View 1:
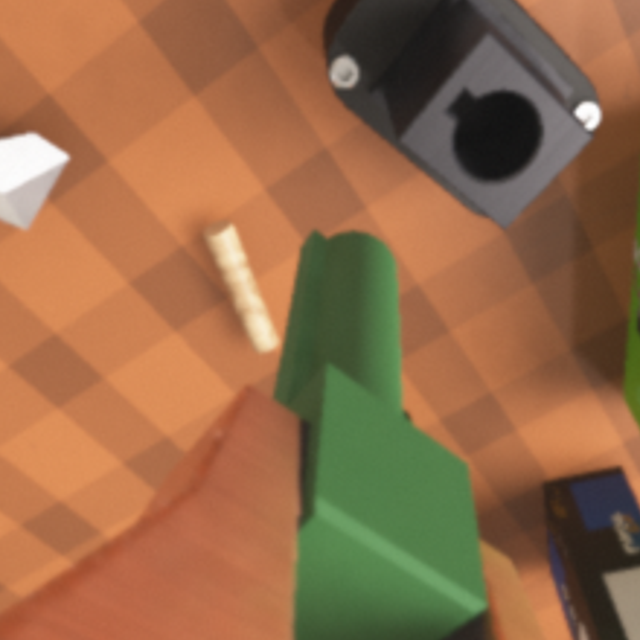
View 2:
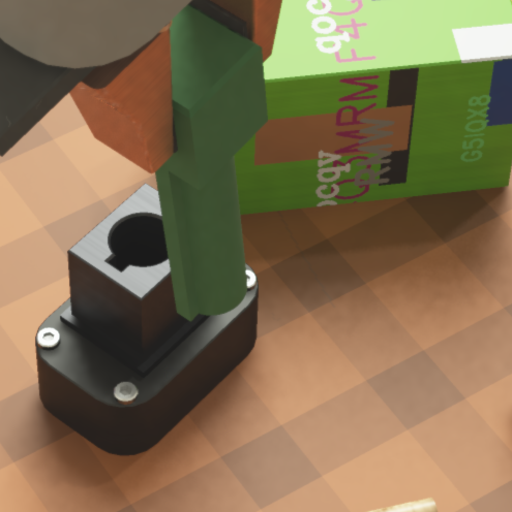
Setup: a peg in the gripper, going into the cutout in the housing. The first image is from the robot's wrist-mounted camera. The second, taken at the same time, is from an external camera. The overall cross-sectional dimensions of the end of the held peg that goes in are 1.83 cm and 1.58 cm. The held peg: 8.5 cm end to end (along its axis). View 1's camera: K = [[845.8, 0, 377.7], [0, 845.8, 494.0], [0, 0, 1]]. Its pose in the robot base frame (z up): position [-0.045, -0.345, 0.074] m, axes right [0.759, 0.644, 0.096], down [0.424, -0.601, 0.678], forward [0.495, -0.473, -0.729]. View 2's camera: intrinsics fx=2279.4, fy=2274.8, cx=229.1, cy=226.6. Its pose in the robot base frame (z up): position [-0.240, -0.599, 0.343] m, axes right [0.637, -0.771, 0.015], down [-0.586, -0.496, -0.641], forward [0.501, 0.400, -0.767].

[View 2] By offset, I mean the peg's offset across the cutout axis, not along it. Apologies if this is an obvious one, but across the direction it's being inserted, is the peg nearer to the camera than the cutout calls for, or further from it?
nearer

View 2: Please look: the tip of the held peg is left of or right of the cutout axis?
Right

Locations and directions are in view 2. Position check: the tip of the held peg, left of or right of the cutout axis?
Right

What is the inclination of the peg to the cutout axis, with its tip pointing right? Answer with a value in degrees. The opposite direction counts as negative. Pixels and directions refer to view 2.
5

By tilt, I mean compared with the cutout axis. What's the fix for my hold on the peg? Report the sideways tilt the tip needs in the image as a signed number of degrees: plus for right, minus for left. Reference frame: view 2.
-5°

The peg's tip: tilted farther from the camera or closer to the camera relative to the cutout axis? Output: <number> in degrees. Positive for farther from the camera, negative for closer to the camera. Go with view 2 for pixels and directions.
6
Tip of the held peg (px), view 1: (353, 273)
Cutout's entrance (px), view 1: (497, 138)
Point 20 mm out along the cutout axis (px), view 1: (521, 183)
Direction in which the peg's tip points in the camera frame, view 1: [0.00, -0.62, 0.78]
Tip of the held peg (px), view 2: (213, 286)
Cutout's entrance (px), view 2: (143, 239)
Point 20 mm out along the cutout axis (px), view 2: (142, 185)
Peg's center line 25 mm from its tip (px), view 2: (205, 224)
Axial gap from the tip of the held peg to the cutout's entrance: 17.2 mm
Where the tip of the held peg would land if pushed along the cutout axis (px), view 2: (212, 332)
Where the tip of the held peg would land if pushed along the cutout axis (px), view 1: (347, 230)
